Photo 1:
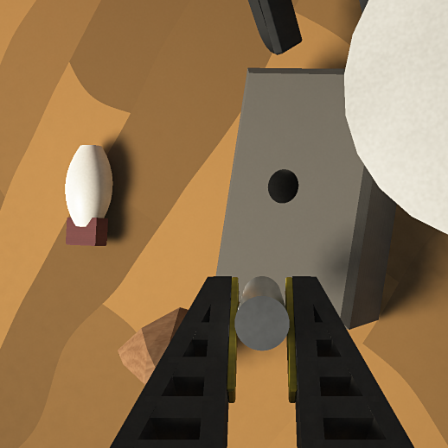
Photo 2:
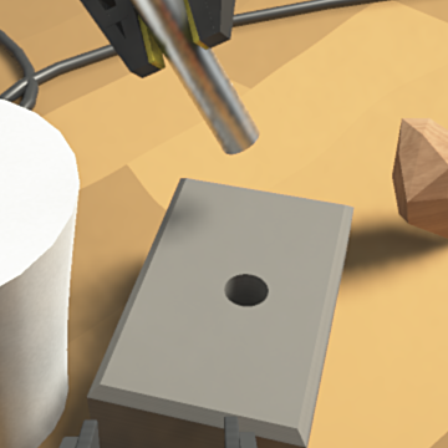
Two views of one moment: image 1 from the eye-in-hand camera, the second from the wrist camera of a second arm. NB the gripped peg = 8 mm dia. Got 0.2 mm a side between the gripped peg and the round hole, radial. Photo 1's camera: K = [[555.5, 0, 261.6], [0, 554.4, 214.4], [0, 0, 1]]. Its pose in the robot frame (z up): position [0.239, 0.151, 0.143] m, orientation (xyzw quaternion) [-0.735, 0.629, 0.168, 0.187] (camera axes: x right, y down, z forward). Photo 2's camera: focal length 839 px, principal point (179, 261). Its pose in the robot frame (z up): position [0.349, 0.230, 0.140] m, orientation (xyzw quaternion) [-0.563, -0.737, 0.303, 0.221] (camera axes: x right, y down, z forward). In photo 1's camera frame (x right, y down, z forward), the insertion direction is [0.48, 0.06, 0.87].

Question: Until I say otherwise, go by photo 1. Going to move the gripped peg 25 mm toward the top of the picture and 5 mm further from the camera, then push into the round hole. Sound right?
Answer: Not yet. Swing the gripped peg's back end 29° further from the camera, pivoting on its tip. Then make that move, and push it straight in.
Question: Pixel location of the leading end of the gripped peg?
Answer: (262, 295)
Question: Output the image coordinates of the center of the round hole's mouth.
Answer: (283, 186)
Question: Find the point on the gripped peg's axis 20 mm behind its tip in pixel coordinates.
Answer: (262, 308)
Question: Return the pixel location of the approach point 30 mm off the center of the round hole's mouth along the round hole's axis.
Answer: (213, 169)
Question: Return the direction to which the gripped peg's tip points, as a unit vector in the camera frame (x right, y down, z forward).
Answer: [0.00, 0.03, 1.00]
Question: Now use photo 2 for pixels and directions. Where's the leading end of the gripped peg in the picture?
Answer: (241, 140)
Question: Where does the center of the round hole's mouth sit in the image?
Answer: (246, 290)
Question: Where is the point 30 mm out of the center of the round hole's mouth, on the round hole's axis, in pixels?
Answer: (254, 165)
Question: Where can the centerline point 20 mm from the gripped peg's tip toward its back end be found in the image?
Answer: (191, 58)
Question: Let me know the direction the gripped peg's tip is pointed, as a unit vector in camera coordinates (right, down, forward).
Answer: [0.49, 0.67, 0.56]
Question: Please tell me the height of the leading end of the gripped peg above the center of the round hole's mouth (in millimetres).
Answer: 15
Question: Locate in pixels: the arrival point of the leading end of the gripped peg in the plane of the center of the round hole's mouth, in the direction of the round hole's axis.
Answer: (238, 200)
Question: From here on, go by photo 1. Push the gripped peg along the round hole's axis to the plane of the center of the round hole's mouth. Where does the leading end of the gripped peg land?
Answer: (293, 291)
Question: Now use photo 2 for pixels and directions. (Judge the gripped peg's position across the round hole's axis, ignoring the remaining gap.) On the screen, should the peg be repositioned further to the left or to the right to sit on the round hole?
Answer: It should be repositioned further to the right.
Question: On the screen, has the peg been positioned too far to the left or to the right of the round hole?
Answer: It has been positioned too far to the left.
